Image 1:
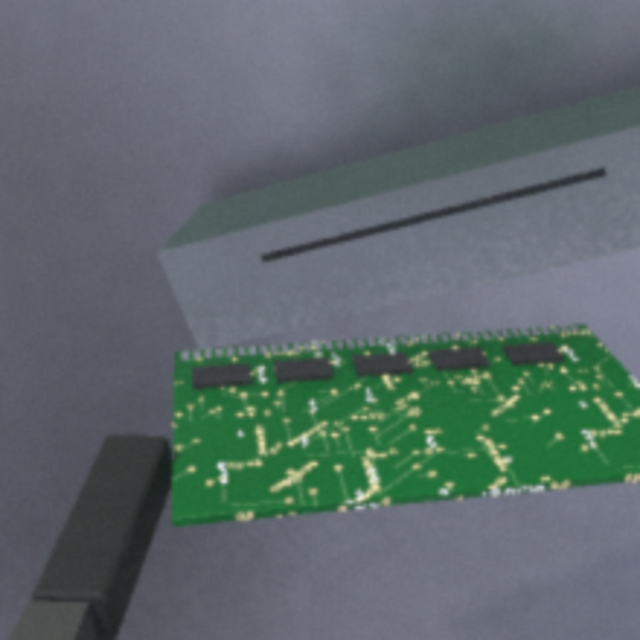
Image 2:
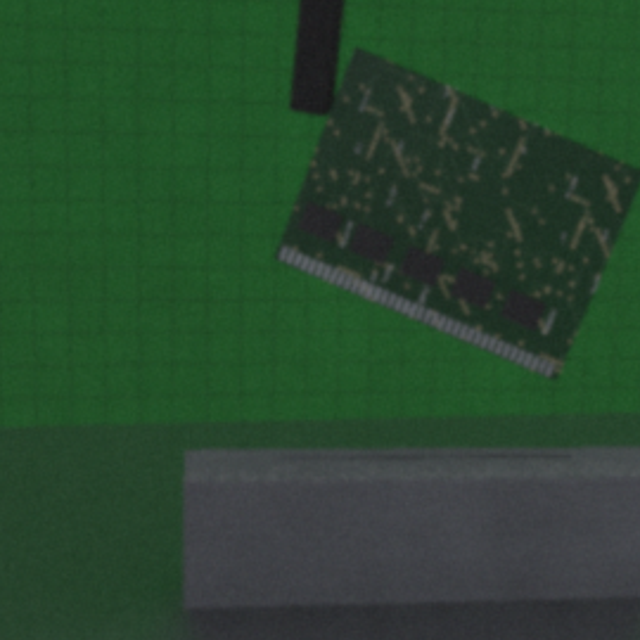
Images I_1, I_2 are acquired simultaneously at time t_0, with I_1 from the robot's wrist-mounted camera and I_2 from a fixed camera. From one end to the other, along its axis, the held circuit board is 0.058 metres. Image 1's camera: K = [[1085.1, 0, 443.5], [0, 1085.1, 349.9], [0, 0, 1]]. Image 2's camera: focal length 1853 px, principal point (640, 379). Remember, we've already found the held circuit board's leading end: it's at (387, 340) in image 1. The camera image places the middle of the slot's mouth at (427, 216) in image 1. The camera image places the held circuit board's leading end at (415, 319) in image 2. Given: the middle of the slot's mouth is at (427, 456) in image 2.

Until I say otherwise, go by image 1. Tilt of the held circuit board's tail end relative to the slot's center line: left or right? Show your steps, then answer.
Leading end at (387, 340)
50 mm back along its center line: (445, 467)
If it were straight, that would be at (333, 488)
The difference has a component of 96.8 px right
At about 6.71 px/mm, that's 96.8 / 6.71 = 14.4 mm
Its tail end leans asin(14.4 / 50) = 17° that way, so its leading end points left
Answer: right

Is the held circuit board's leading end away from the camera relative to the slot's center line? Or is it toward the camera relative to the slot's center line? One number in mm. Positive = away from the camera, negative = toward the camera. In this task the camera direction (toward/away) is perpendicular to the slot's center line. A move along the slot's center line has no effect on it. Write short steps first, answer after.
Image 1: leading end at (387, 340), slot at (427, 216)
Image 2: leading end at (415, 319), slot at (427, 456)
Let g be the gap along the axis, d the offset away from image 1's camera, and s the offset to the right in image 1
s ≈ 1.2 mm
In image 1 it looks 24.5 mm out along the axis: 0.36 g + 0.93 d - 0.01 s = 24.5
In image 2 it looks 35.0 mm out along the axis: 0.95 g - 0.27 d - 0.15 s = 35.0
Solving: g = 40.1 mm, d = 10.8 mm
Answer: +10.8

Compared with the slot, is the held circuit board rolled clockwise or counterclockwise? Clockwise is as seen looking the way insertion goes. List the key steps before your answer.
Across its leading end, its midline runs from (184, 354) to (575, 328)
Matched to the slot, that would run from (199, 411) to (570, 271)
So it's rolled about 18° clockwise
Answer: clockwise

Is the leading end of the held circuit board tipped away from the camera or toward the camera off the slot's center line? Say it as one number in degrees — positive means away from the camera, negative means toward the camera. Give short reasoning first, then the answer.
Leading end at (387, 340)
50 mm back along its center line: (445, 467)
If it were straight, that would be at (333, 488)
The difference has a component of 46.6 px toward the camera
At about 5.57 px/mm, that's 46.6 / 5.57 = 8.4 mm
Its tail end leans asin(8.4 / 50) = 10° that way, so its leading end points away from the camera
Answer: +10
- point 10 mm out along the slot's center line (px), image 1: (421, 233)
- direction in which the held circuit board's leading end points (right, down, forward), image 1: [-0.22, -0.38, 0.90]
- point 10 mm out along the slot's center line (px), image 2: (428, 421)
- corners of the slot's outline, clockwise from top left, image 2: (282, 456), (566, 454), (568, 457), (282, 459)
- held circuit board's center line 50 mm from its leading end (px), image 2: (488, 139)
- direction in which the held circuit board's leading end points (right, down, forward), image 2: [-0.39, 0.90, 0.20]
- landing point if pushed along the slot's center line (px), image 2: (410, 468)
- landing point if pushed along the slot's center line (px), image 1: (416, 261)

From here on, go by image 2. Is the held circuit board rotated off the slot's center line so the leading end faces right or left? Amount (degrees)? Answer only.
left, 19°
